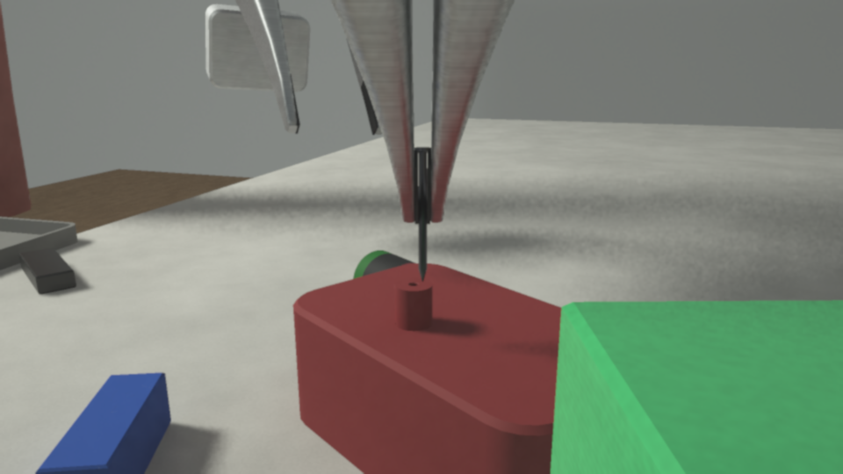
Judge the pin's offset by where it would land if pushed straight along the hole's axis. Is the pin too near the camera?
Yes
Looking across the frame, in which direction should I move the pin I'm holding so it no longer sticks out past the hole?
To the left.
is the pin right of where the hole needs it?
yes
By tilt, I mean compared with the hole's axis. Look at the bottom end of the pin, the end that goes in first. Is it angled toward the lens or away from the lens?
toward
